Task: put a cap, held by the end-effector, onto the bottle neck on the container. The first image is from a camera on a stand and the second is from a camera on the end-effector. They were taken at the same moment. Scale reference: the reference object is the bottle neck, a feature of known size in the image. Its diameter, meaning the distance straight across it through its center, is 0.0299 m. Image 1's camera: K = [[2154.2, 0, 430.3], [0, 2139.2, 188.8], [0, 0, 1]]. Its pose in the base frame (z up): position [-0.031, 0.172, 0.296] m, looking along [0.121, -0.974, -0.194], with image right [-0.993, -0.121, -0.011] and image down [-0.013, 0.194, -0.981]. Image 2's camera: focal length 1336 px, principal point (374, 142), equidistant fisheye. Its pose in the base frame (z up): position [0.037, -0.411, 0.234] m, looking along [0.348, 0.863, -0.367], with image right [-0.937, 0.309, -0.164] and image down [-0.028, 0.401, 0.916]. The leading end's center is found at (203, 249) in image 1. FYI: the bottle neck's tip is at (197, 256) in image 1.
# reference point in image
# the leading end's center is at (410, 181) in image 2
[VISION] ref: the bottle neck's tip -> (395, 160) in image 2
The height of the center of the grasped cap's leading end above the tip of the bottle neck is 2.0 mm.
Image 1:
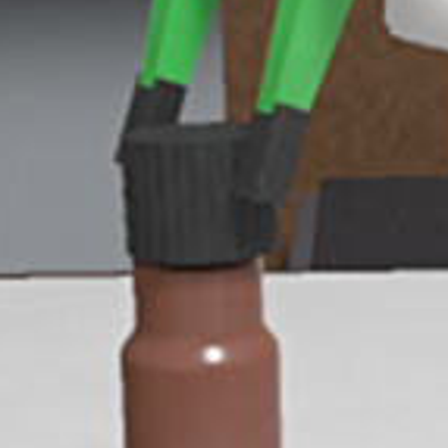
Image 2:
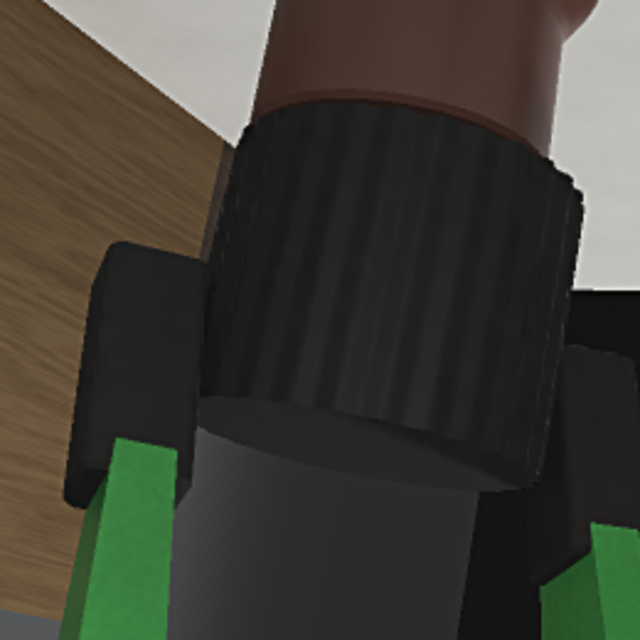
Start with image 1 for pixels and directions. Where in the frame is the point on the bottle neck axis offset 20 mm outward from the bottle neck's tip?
(194, 170)
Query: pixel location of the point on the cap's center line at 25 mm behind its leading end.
(197, 140)
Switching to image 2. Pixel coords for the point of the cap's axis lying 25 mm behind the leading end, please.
(359, 428)
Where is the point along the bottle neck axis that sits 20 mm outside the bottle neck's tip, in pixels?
(362, 356)
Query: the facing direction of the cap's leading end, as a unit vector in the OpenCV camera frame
[0.20, -0.91, 0.38]
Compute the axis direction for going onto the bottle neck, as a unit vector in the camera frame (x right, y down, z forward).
[0.16, -0.92, 0.37]
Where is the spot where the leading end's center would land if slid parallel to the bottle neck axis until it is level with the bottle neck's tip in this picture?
(413, 163)
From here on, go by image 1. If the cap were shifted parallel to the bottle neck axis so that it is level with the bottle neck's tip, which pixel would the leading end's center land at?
(203, 257)
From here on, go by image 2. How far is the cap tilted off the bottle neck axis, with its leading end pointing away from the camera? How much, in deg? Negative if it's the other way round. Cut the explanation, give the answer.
1
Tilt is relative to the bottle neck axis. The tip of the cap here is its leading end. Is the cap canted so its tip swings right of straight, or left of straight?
Right
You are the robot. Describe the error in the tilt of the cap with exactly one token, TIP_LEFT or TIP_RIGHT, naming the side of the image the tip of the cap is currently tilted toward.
TIP_RIGHT
